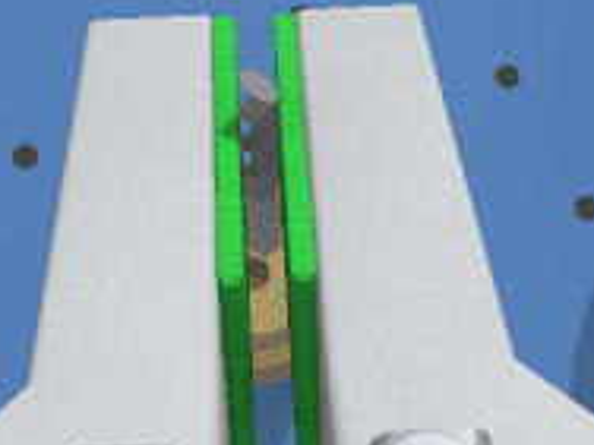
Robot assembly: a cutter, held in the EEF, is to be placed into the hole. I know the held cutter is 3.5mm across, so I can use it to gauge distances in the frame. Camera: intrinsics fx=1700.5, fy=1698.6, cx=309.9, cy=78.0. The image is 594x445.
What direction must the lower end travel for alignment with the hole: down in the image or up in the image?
up
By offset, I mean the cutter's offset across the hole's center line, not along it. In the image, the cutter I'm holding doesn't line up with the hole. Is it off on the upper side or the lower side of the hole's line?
lower
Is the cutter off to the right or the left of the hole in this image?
The right
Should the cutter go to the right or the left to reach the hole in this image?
The left
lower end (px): [264, 239]
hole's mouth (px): [252, 273]
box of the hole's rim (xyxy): [236, 257, 269, 289]
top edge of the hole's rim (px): [253, 257]
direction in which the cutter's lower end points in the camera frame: [-0.02, 0.29, 0.96]
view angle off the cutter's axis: 11.7°
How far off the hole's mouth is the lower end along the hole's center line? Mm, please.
Unclear from nearly end-on: roughly 15 to 36 mm. A look from the side would settle it.
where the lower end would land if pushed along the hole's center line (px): [267, 295]
